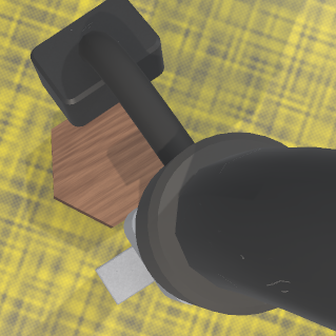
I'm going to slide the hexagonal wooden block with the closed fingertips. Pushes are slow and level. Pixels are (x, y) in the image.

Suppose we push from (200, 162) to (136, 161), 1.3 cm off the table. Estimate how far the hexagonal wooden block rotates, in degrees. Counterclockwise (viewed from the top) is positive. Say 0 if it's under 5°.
0
